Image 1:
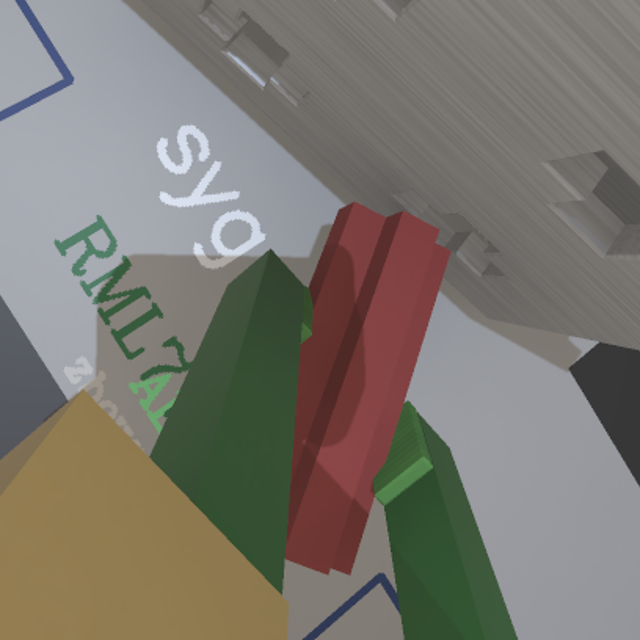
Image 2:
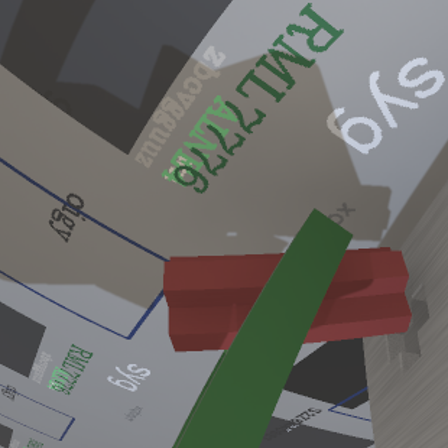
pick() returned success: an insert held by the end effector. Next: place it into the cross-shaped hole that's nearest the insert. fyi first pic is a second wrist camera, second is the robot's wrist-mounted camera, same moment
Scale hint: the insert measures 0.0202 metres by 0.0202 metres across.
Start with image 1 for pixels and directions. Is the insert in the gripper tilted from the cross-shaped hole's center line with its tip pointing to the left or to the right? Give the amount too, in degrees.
left, 18 deg
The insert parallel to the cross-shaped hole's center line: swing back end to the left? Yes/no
yes
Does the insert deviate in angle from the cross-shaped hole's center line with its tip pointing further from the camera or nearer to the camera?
further
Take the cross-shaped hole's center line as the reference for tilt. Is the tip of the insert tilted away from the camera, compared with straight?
Yes
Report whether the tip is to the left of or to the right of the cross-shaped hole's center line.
left
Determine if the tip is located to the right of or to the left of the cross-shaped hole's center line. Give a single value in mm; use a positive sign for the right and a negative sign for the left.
-8.2
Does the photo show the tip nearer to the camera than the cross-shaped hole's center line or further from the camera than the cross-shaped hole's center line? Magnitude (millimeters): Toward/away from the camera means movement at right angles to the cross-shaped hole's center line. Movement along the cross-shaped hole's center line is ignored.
further, 3.0 mm
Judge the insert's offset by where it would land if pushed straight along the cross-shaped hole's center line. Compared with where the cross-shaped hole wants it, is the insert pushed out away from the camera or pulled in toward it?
Pushed out
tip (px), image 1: [394, 229]
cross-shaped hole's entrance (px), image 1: [448, 235]
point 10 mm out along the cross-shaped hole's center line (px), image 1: [415, 280]
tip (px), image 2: [397, 288]
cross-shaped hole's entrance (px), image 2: [404, 325]
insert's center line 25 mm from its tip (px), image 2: [294, 297]
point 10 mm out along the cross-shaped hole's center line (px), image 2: [367, 318]
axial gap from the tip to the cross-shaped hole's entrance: 4.4 mm
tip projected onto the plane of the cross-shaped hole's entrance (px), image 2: [414, 291]
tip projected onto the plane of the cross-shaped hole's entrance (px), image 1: [408, 211]
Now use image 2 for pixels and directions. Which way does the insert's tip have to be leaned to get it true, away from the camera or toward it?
Away
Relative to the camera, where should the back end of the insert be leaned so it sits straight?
Toward the camera
